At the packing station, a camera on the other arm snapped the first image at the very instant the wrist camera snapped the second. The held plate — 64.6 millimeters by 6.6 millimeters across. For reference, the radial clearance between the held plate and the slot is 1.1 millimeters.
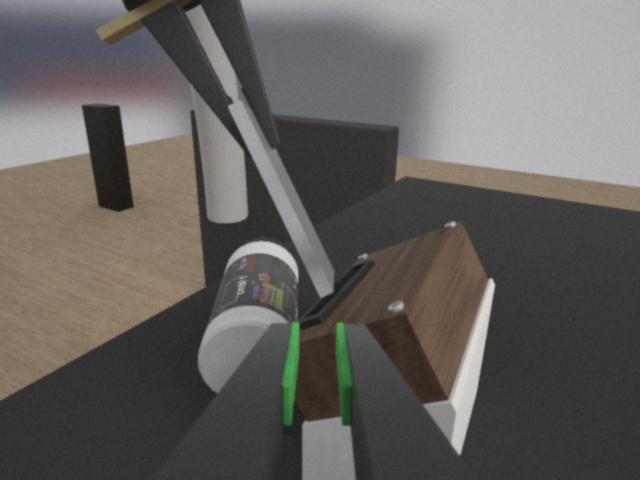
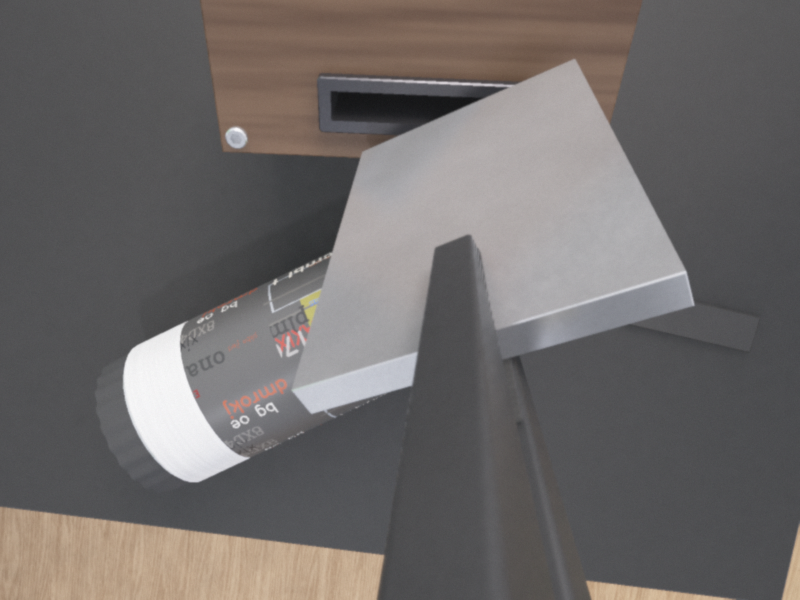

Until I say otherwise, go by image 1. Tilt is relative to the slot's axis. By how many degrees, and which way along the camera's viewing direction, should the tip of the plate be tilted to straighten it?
4° away from the camera

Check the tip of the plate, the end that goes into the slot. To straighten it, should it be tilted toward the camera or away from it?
Away from it

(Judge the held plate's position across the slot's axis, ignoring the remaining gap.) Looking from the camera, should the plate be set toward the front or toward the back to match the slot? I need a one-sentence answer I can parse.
It should be set toward the back.

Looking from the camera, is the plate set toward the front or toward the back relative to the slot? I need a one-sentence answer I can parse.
It is set toward the front.

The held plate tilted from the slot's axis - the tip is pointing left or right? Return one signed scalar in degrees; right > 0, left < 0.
-1

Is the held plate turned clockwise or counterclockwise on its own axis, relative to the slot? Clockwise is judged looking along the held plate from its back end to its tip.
Counterclockwise

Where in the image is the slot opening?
(337, 287)

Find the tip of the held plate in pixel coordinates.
(328, 283)

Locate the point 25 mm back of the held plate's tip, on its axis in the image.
(308, 241)

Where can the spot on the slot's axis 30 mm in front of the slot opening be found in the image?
(312, 239)

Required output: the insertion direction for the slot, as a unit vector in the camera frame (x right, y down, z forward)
[0.45, 0.89, 0.12]

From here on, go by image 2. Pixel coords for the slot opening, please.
(444, 111)

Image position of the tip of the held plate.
(466, 118)

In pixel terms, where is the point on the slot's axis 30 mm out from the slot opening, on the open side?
(450, 152)

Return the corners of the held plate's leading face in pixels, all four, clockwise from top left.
(362, 151), (574, 58), (581, 81), (372, 169)

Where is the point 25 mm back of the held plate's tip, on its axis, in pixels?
(467, 155)

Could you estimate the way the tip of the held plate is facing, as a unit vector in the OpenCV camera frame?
[0.08, -0.62, 0.78]

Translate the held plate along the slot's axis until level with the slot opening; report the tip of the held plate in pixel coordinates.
(464, 111)

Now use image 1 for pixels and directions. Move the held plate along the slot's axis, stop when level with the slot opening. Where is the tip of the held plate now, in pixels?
(333, 292)

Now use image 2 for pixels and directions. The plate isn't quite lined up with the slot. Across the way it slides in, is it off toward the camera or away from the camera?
away
